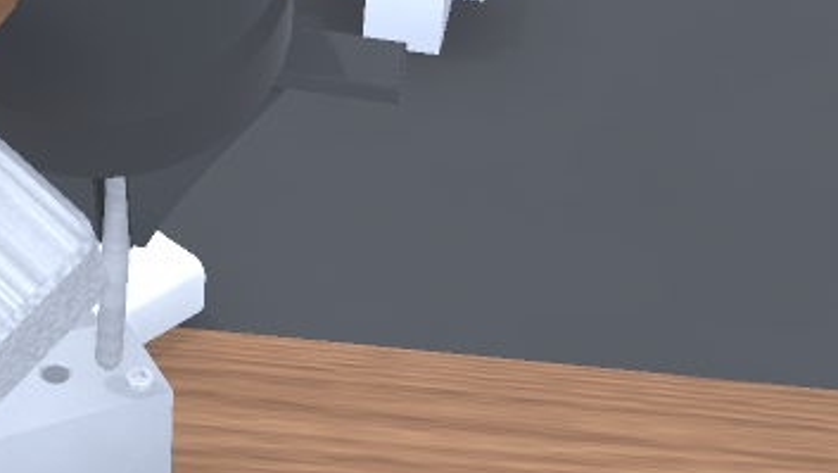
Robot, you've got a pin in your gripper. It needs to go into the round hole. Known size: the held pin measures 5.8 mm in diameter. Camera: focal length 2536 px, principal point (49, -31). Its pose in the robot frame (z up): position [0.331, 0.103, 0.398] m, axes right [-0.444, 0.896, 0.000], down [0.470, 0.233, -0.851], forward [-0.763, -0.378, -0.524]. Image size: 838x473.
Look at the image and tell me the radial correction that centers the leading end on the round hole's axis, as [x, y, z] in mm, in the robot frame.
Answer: [2.5, -11.2, 0.0]
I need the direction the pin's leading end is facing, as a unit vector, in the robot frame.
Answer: [0.04, -0.02, -1.00]
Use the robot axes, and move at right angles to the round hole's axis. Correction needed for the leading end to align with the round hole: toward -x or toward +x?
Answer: +x
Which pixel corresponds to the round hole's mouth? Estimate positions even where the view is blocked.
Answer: (55, 372)
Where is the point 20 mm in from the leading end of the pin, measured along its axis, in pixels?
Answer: (113, 291)
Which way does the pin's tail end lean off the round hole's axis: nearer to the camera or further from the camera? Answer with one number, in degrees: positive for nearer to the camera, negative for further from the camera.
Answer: -2
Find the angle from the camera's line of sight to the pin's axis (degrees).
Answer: 51°
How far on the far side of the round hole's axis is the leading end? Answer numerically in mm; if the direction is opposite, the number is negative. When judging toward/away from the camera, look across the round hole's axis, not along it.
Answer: -2.5
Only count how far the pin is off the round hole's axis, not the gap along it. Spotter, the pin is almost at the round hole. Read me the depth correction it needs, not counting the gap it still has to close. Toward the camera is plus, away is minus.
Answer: -2.5 mm
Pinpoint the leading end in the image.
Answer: (108, 366)
